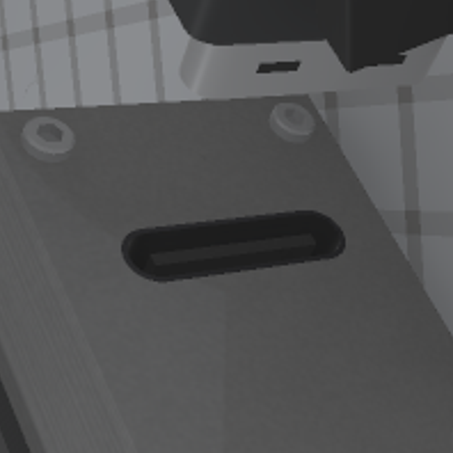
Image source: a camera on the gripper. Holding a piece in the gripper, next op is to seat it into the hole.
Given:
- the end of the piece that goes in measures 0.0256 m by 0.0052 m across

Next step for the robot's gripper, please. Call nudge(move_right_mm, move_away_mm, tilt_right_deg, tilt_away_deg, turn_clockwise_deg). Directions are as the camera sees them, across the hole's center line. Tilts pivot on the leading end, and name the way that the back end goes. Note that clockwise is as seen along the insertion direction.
nudge(1.2, 6.6, 2, 1, -1)
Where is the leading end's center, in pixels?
(308, 73)
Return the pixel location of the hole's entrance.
(238, 244)
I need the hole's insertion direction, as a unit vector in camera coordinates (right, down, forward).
[-0.39, 0.60, 0.70]
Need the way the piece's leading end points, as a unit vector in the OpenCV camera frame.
[-0.36, 0.59, 0.72]
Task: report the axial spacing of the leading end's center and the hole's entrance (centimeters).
2.97 cm
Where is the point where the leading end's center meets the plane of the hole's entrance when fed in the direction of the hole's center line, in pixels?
(210, 278)
